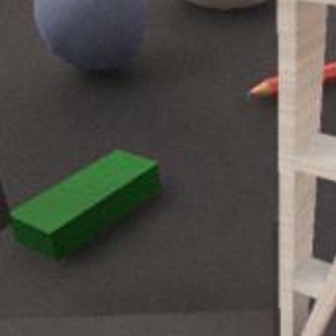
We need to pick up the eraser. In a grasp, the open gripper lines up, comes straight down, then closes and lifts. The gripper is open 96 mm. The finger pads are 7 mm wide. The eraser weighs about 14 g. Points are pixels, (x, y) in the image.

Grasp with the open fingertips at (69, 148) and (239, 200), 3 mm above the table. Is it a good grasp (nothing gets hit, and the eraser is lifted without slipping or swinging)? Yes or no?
No
